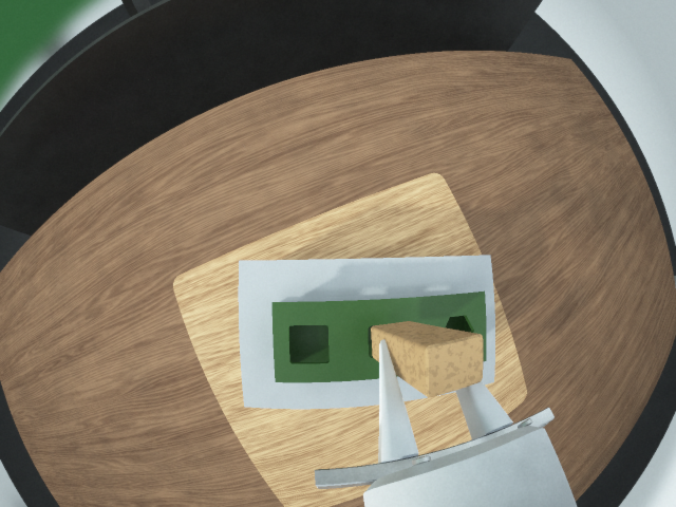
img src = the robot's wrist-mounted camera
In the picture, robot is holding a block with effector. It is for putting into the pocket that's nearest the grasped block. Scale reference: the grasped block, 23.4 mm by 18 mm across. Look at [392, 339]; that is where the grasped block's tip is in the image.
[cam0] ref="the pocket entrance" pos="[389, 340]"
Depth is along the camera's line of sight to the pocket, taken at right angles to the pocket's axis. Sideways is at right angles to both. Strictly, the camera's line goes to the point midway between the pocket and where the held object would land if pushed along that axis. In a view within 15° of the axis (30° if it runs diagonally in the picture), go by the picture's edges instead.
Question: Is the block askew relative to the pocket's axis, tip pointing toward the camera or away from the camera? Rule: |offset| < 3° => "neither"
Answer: Toward
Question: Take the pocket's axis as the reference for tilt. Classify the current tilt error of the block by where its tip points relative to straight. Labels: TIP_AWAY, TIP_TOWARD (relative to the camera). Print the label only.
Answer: TIP_TOWARD
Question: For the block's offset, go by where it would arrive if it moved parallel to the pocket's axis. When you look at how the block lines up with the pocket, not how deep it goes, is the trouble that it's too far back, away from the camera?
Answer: No
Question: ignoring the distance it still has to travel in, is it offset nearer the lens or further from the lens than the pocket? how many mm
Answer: nearer the lens, 4.1 mm
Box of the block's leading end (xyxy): [371, 322, 411, 357]
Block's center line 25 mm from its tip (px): [412, 348]
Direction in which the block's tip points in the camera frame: [-0.15, 0.16, 0.97]
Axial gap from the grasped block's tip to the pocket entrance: 17.3 mm
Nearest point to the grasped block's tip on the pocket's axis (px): [397, 345]
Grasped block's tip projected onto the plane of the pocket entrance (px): [384, 335]
